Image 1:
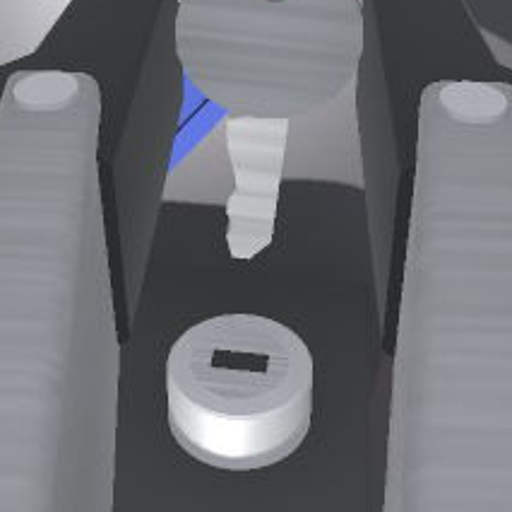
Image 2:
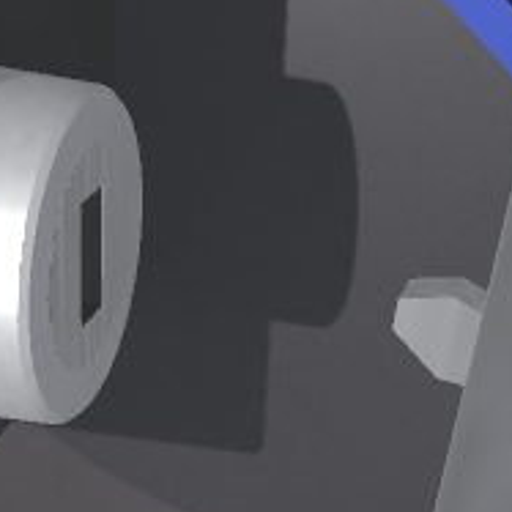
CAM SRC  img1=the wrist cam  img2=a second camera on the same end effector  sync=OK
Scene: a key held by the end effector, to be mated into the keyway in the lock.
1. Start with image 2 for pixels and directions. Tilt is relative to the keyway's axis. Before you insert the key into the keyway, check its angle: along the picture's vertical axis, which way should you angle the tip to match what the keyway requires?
Down
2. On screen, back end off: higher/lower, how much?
Lower, 7°
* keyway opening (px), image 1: [239, 361]
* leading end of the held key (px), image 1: [241, 250]
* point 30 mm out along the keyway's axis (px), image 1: [242, 157]
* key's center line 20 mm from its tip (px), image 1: [258, 111]
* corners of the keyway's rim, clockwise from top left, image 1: [214, 349], [269, 354], [266, 373], [209, 367]
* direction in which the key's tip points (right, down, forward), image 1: [-0.10, 0.90, 0.43]
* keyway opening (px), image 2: [90, 256]
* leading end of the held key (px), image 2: [401, 303]
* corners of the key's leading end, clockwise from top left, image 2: [410, 278], [404, 308], [392, 329], [398, 298]
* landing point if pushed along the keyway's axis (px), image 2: [91, 256]
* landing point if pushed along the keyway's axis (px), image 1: [240, 360]
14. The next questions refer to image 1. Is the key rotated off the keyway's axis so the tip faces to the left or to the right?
left
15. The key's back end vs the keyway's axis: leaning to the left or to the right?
right
